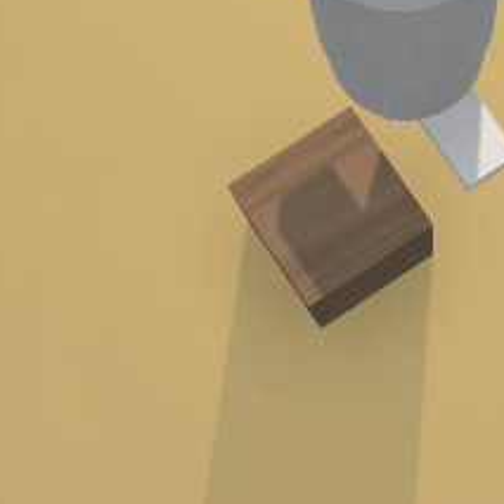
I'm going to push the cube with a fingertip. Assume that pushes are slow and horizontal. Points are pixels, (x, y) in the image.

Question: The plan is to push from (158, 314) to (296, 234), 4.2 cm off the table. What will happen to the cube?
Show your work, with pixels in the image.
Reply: In the image, it goes mostly right.
The center of mass is at (335, 222). Projected to the push's height, it's at (332, 214).
The push's line passes through the center of mass.
Pushing right, through the center of mass, slides it with almost no turn.
Answer: It slides along with almost no turn.
